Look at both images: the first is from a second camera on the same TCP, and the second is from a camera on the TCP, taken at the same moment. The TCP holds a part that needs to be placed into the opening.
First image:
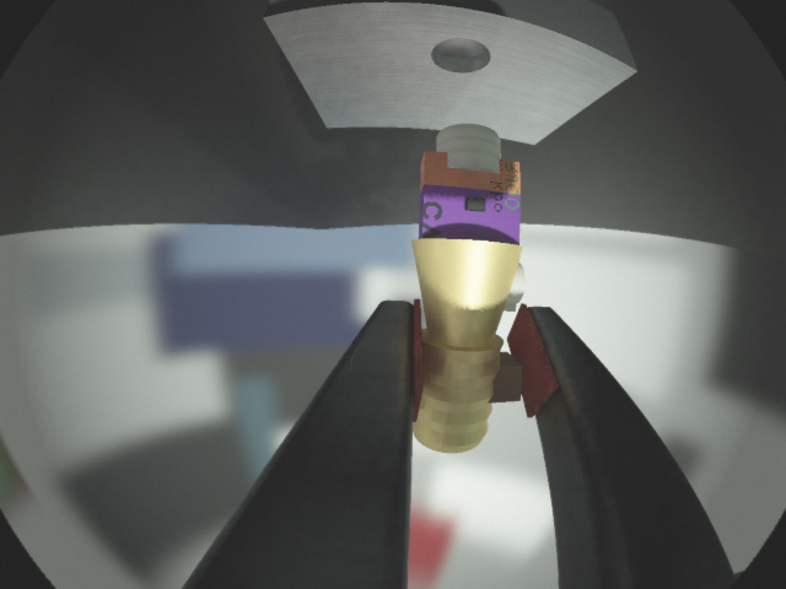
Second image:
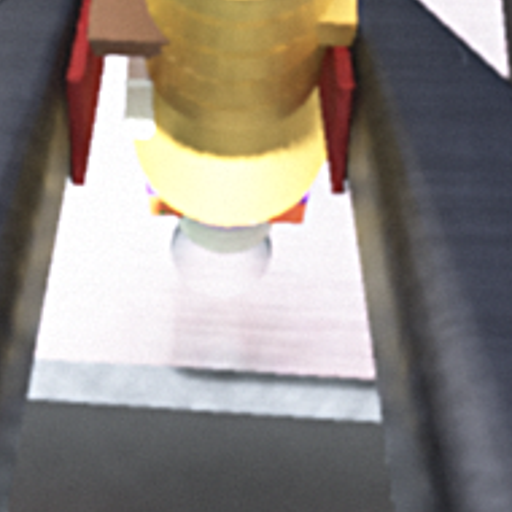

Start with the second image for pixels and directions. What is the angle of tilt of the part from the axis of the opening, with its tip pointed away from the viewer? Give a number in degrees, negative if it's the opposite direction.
0.0
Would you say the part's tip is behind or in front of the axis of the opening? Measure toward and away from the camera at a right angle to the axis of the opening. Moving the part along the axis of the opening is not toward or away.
in front
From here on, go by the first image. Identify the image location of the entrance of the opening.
[461, 56]
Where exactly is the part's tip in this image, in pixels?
[468, 136]
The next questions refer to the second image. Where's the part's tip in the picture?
[225, 205]
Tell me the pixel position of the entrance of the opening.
[220, 246]
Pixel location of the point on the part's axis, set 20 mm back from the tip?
[229, 137]
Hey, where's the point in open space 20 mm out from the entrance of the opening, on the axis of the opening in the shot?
[223, 191]
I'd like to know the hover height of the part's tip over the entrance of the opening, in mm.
25.7
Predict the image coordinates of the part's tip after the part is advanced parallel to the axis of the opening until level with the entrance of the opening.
[222, 274]
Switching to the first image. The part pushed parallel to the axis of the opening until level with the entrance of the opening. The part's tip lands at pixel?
[463, 46]
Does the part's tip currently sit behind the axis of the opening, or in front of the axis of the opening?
in front
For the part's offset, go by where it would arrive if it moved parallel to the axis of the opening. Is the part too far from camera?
No
